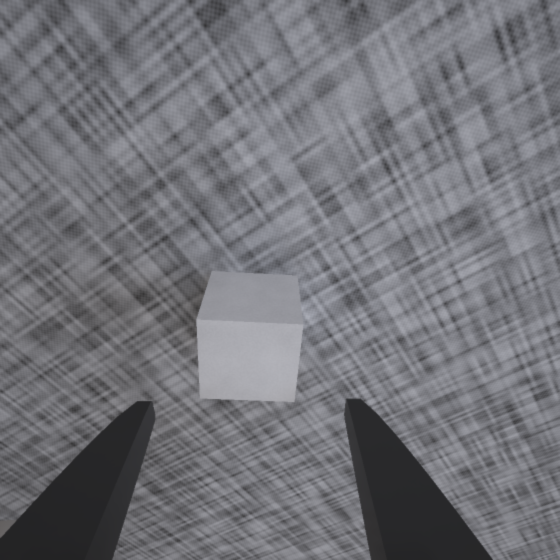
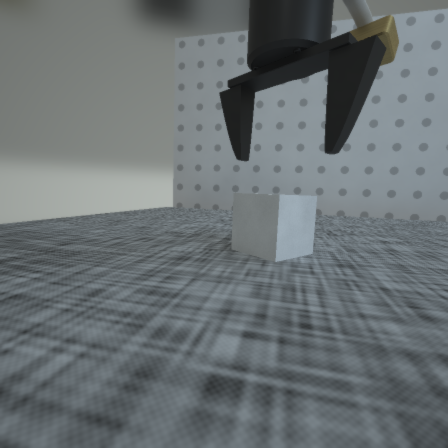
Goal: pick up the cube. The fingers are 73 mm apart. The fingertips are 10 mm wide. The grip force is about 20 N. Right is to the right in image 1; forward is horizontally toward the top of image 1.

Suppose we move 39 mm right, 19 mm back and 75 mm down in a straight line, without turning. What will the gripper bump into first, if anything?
The cube
